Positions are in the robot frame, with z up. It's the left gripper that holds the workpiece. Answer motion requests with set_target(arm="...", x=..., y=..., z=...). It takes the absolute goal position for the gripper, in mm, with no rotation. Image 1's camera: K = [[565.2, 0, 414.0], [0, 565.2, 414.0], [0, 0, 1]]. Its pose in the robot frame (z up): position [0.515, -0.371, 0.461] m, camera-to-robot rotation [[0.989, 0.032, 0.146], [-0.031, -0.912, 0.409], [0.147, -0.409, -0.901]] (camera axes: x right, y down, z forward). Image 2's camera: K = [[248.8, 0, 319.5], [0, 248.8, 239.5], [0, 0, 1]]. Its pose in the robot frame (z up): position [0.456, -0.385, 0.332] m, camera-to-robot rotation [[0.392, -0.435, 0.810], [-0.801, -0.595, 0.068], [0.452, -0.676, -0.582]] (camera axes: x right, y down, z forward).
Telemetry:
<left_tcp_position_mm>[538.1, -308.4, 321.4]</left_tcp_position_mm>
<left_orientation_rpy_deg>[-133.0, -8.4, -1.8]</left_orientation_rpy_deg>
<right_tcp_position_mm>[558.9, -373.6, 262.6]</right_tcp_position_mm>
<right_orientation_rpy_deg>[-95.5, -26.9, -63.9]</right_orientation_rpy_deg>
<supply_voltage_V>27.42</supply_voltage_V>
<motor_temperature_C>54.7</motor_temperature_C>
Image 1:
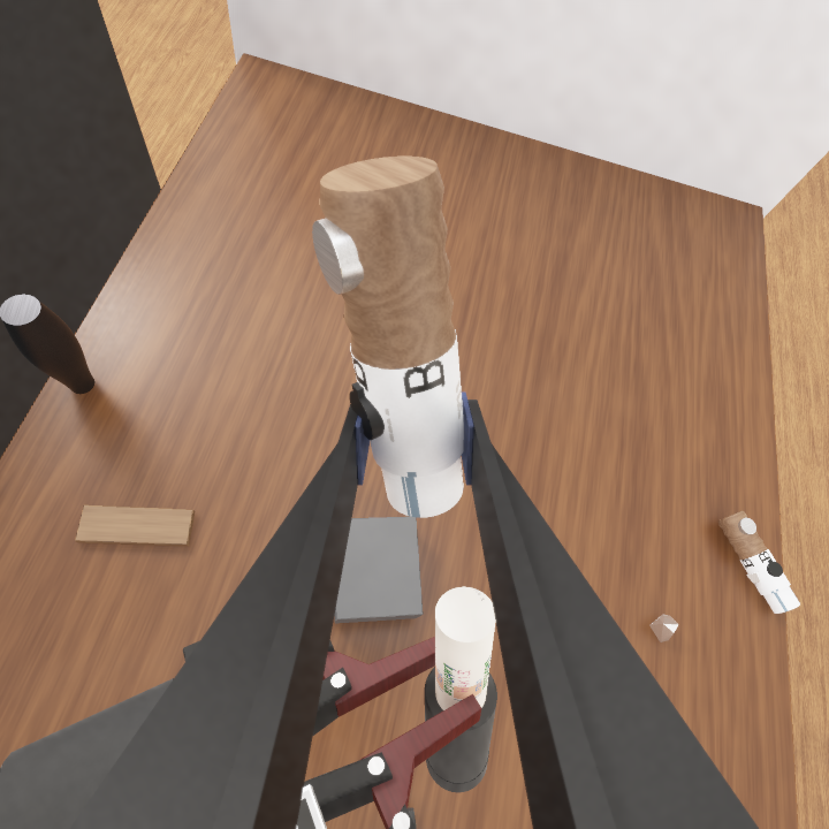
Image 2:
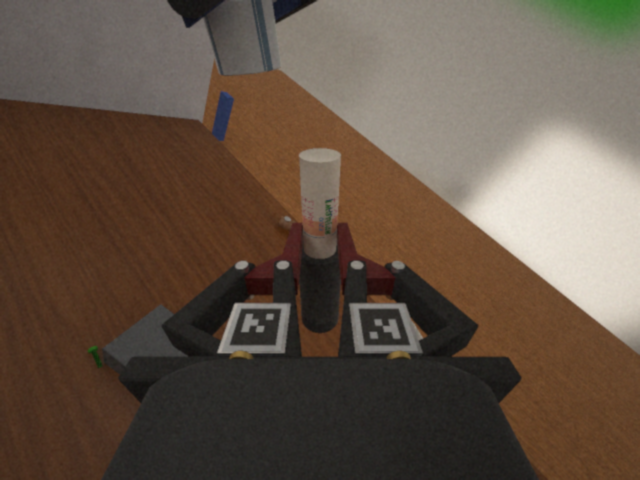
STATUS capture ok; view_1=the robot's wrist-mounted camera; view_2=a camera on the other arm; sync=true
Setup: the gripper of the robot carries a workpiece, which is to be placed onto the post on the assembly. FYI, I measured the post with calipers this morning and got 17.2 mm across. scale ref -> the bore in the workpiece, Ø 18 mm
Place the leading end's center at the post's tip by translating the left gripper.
set_target(arm="left", x=550.9, y=-340.2, z=306.6)
